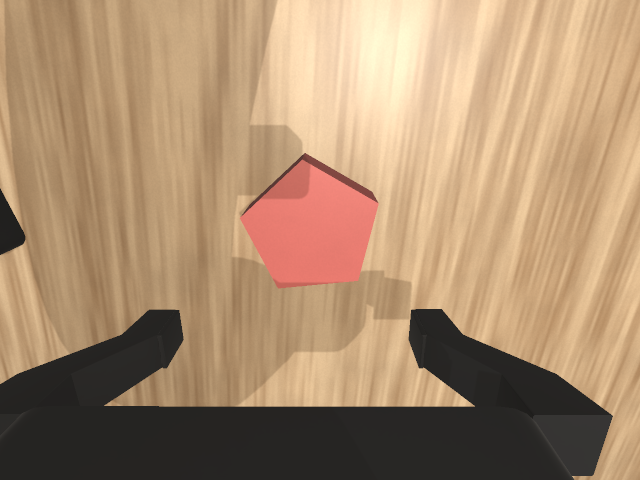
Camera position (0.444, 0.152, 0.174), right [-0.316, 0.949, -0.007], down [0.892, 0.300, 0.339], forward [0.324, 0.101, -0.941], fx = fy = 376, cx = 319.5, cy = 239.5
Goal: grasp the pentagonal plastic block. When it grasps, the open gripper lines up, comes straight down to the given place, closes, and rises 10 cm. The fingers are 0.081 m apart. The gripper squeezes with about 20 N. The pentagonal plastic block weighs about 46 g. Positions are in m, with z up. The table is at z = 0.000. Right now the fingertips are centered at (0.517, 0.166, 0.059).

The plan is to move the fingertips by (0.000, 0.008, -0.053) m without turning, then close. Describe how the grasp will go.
It's held firmly, and lifts cleanly.

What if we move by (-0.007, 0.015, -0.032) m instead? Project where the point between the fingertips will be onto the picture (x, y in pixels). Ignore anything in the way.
(339, 280)

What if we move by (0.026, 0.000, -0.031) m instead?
(283, 333)
